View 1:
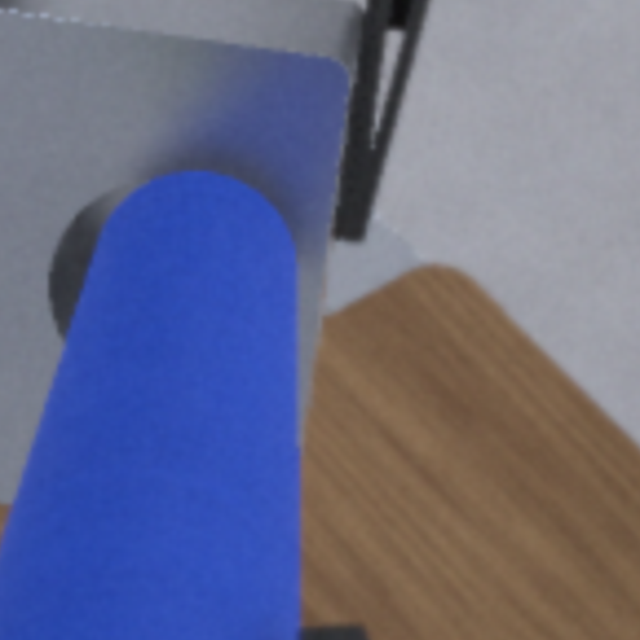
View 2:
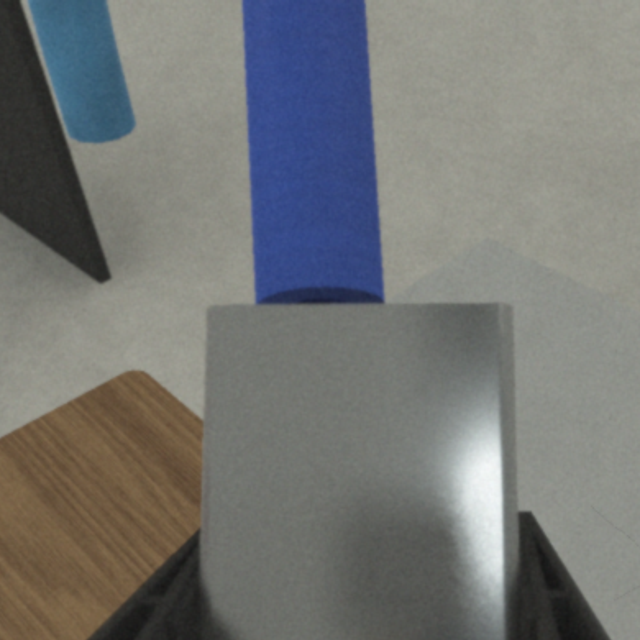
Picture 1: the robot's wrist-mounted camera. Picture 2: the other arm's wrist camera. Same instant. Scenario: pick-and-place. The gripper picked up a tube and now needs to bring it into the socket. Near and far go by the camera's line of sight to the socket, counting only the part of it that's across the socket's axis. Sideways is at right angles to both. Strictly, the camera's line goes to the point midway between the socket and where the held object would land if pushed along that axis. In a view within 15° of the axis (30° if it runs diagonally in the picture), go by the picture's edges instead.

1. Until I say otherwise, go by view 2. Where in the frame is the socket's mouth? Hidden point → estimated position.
(345, 351)

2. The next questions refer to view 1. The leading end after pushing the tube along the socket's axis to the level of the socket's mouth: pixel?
(201, 255)

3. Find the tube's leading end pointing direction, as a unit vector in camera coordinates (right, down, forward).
[-0.03, -0.29, 0.96]

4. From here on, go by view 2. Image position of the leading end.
(321, 307)

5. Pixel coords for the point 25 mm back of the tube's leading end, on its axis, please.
(313, 169)

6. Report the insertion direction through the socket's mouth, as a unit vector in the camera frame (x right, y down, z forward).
[0.01, 0.99, -0.14]

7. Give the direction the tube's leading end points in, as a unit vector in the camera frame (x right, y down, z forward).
[0.07, 0.99, -0.14]

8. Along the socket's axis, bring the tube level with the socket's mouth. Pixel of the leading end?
(320, 345)

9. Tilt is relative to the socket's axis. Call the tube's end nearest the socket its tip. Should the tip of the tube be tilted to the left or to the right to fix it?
The tip should be tilted to the left.

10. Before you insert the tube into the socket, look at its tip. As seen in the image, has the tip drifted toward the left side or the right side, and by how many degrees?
The right side, 3 degrees

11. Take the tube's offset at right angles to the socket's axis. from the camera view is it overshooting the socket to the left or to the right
to the left

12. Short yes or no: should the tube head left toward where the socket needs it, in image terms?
No

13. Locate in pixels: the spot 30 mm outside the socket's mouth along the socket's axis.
(346, 189)

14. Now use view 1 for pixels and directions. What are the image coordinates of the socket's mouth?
(163, 291)

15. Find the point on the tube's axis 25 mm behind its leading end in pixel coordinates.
(186, 332)

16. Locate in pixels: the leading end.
(196, 269)

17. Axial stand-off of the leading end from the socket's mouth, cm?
0.7 cm

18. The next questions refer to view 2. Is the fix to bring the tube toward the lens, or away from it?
Away from the lens, 4 mm.

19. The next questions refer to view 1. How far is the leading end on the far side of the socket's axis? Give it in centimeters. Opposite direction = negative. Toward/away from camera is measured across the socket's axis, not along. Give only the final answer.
-0.6
